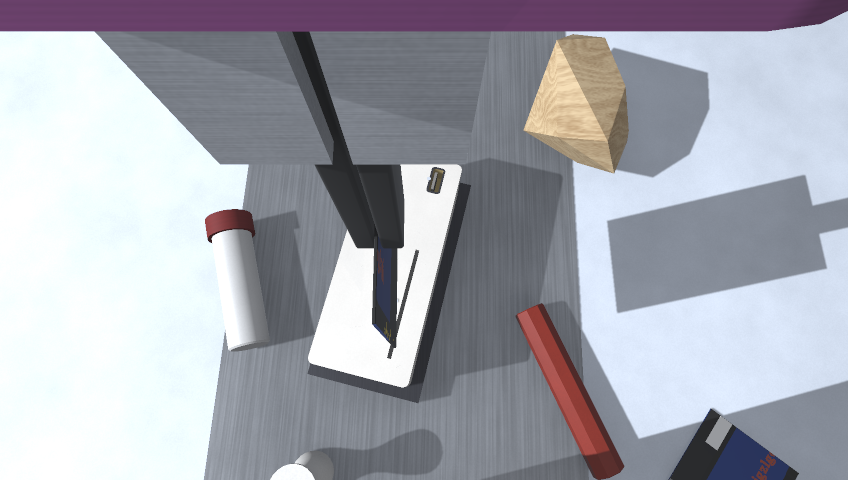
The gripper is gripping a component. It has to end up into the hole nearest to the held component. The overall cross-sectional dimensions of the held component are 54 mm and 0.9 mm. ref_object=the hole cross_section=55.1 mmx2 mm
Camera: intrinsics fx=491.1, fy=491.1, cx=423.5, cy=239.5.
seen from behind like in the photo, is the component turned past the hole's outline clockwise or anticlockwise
anticlockwise
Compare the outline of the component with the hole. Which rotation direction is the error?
Counterclockwise
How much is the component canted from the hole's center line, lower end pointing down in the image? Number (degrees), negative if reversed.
0.0
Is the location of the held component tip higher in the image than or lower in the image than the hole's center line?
Higher
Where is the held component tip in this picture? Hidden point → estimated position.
[396, 280]
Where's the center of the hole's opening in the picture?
[403, 302]
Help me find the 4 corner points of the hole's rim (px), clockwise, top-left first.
[415, 250], [419, 251], [391, 358], [387, 357]
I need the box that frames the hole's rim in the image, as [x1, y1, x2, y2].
[387, 250, 419, 358]
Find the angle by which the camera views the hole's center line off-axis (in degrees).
9.0
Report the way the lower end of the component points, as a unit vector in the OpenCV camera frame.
[0.00, 0.28, 0.96]
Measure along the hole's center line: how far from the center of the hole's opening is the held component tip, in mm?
Unclear when looking along the axis: probably 29 to 54 mm. A side view would settle it.
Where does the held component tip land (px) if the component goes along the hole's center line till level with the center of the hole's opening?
[400, 297]
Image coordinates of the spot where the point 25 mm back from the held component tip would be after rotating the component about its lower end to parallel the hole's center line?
[392, 267]
